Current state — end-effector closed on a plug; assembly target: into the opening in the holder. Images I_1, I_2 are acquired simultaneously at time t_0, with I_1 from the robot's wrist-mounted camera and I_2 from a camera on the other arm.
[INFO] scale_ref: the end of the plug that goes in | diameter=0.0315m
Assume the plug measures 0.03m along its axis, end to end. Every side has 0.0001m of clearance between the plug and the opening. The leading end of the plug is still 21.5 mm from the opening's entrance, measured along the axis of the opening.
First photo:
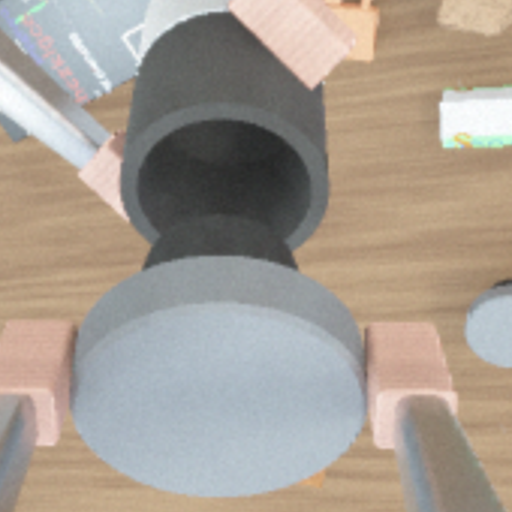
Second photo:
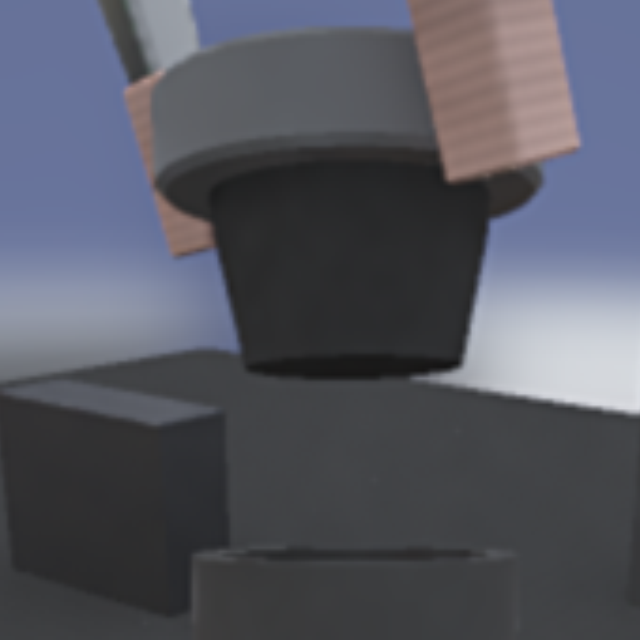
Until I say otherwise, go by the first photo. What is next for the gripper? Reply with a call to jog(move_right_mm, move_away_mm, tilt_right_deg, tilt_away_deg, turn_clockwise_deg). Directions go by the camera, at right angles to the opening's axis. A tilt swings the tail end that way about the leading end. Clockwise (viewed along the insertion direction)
jog(0.0, 0.0, -2, 0, 0)

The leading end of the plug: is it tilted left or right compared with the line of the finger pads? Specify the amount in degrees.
1.8° left
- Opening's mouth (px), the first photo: [224, 192]
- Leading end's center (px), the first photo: [220, 273]
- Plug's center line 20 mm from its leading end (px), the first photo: [220, 361]
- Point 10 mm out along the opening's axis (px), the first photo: [222, 228]
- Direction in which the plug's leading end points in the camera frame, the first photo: [-0.03, -0.73, 0.69]
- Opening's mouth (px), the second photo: [355, 553]
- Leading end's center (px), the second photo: [354, 368]
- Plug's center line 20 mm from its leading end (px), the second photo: [350, 190]
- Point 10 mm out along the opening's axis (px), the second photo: [355, 468]
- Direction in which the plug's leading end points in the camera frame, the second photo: [0.02, 0.99, 0.10]
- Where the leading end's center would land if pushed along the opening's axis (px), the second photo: [355, 553]
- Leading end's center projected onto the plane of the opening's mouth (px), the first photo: [224, 192]
